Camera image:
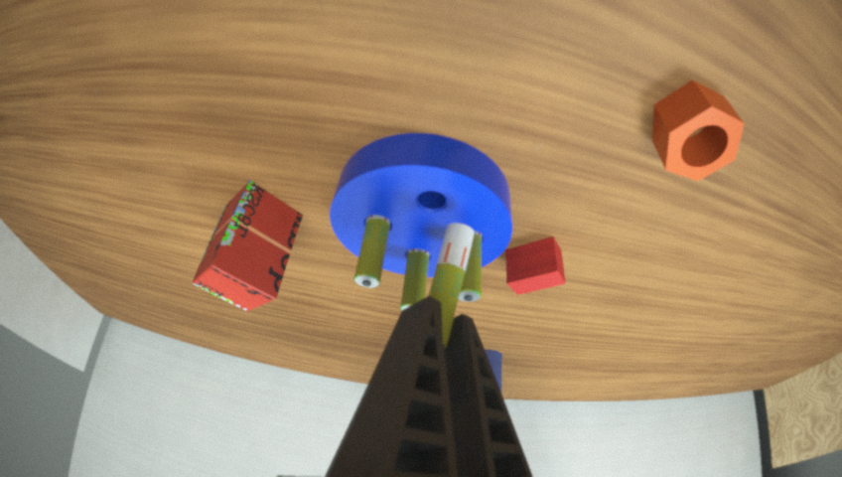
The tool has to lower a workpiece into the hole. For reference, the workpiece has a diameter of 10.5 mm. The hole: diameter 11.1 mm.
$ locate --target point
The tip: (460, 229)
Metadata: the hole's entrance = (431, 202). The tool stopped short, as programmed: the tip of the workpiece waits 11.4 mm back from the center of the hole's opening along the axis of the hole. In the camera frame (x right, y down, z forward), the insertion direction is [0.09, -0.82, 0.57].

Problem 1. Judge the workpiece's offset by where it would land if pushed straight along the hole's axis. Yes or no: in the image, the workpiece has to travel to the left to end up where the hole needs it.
Yes
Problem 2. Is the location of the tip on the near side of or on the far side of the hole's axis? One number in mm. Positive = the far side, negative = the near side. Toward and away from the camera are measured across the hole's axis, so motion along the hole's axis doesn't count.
1.1
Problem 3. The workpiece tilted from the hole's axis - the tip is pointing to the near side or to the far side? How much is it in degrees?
Near side, 11°
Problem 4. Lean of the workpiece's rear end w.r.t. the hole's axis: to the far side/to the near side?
Far side
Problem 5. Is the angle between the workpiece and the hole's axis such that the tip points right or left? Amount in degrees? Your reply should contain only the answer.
Right, 10°
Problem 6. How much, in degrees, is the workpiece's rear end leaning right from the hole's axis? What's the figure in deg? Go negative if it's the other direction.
-10
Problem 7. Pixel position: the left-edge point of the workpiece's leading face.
(447, 226)
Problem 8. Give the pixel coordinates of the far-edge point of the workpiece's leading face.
(460, 234)
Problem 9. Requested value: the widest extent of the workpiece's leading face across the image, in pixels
27 px
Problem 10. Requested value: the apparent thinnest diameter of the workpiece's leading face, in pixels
11 px
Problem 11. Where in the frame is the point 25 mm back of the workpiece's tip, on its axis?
(444, 291)
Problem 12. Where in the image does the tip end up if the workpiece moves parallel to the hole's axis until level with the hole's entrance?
(461, 205)
